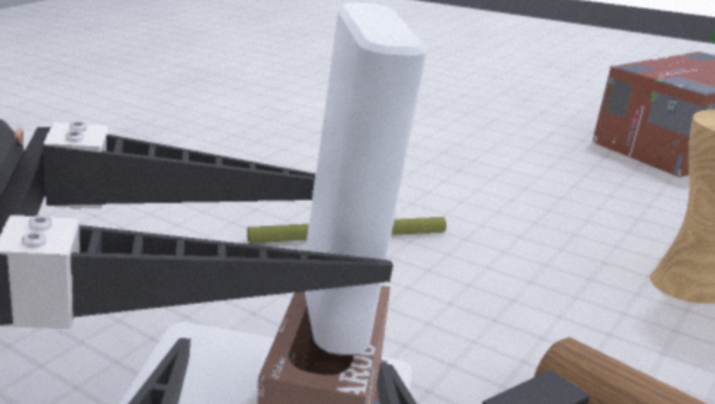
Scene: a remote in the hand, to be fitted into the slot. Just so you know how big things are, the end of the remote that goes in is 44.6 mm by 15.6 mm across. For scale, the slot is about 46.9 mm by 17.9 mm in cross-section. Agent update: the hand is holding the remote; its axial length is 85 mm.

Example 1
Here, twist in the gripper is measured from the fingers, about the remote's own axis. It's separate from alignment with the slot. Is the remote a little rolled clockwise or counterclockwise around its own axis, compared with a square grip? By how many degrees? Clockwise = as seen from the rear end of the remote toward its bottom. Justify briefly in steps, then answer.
Across its bottom, its midline runs from [311, 310] to [353, 312]
Square in the fingers, that would run from [311, 310] to [353, 312]
So it's rolled about 0°
So: 0 deg
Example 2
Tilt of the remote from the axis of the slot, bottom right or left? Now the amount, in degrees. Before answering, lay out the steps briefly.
Bottom at [332, 311]
50 mm back along its center line: [358, 157]
If it were straight, that would be at [346, 155]
The difference has a component of 12.0 px right
At about 3.78 px/mm, that's 12.0 / 3.78 = 3.2 mm
Its rear end leans asin(3.2 / 50) = 4° that way, so its bottom points left
So: 4 deg left
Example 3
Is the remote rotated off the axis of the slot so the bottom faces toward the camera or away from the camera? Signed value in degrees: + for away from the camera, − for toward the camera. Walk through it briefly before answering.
If it were straight, the remote would be seen about 57° from end-on
It's seen about 57° from end-on
Its rear end leans 57 - 57 = 0°
So: 0
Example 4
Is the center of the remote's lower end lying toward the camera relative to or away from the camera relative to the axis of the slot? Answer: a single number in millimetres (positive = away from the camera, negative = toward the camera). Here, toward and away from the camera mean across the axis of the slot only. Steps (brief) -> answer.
Bottom at [332, 311], slot at [330, 326]
Gap along the axis ≈ 3.3 mm
Pushed straight in, it lands at [332, 320]
Its miss has a component of 6.4 px away from the camera
Scale that way ≈ 1.87 px/mm
Offset = 6.4 / 1.87 = 3.4 mm
So: 3.4
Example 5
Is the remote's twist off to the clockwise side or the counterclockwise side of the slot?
counterclockwise
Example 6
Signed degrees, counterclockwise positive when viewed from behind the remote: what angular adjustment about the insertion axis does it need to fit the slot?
-18
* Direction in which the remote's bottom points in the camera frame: [-0.07, 0.86, 0.50]
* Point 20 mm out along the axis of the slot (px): [335, 268]
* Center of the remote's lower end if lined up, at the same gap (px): [330, 317]
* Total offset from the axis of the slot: 3.5 mm
